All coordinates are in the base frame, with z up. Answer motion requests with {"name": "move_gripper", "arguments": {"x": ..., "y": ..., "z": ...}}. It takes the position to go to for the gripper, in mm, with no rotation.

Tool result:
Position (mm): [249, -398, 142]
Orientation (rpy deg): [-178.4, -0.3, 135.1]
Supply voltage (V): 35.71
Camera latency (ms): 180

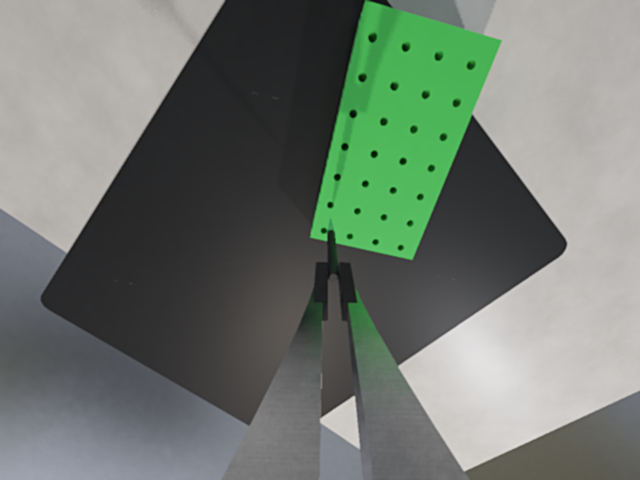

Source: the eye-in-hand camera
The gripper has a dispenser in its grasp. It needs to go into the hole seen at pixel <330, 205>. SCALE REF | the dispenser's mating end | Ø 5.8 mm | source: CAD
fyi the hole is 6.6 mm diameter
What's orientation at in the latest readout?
[-178.4, -0.3, 135.1]
